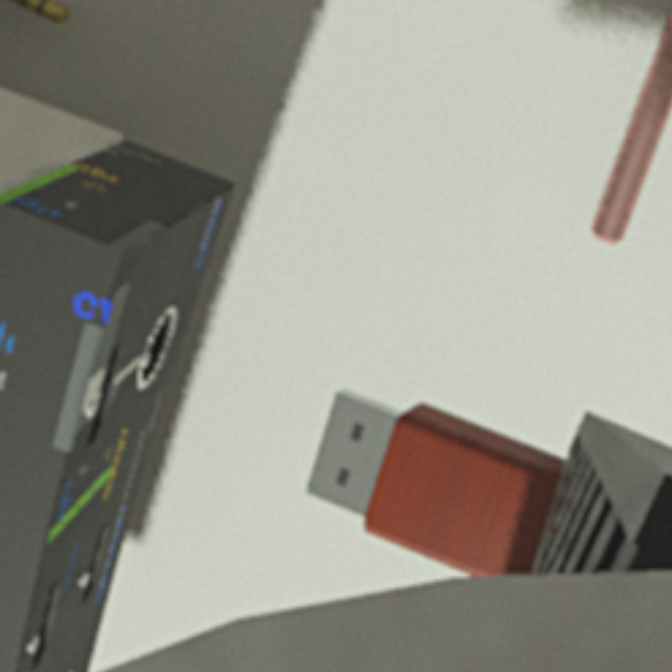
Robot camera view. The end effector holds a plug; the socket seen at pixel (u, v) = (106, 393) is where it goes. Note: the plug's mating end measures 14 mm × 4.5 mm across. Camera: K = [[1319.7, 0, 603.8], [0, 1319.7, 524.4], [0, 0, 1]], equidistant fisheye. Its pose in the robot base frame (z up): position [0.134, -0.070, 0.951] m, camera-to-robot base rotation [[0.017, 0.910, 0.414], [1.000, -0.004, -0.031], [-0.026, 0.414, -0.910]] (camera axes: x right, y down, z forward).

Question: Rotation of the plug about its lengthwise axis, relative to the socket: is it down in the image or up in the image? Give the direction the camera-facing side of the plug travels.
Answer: up

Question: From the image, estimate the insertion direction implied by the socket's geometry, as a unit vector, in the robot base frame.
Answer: [-0.42, -0.91, 0.00]

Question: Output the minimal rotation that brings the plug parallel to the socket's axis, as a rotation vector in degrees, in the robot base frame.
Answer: [-9, 4, -5]

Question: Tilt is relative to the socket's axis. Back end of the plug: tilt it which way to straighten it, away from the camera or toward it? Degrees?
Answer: Away from the camera, 11°

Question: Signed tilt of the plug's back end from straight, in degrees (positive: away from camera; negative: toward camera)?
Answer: -11°

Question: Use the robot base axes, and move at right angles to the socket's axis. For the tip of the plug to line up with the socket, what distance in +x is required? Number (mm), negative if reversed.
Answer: +2.7

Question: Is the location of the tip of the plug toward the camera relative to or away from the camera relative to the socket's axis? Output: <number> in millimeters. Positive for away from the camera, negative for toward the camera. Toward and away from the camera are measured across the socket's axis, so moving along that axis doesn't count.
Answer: +4.2

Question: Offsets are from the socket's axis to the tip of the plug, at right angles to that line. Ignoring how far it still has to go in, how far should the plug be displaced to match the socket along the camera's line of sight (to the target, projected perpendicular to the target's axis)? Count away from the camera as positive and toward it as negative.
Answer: -4.2 mm
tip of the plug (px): (325, 438)
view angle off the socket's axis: 76°
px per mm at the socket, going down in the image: 8.0
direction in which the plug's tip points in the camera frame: [-0.93, -0.37, 0.04]
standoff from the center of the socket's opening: 27.8 mm
